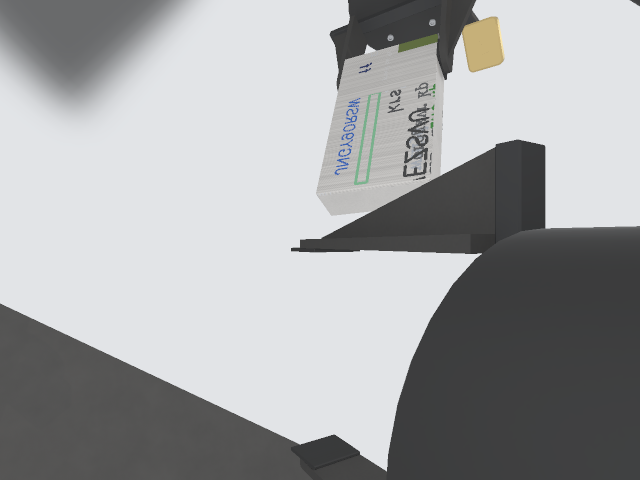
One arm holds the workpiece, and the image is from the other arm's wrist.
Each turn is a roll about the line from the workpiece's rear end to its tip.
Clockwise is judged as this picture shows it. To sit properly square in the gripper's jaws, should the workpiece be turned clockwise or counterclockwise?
counterclockwise

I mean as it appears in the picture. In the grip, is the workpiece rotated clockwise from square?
yes

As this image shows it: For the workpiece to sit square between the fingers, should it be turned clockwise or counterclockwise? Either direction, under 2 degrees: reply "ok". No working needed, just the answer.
counterclockwise

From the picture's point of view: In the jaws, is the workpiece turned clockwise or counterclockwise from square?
clockwise
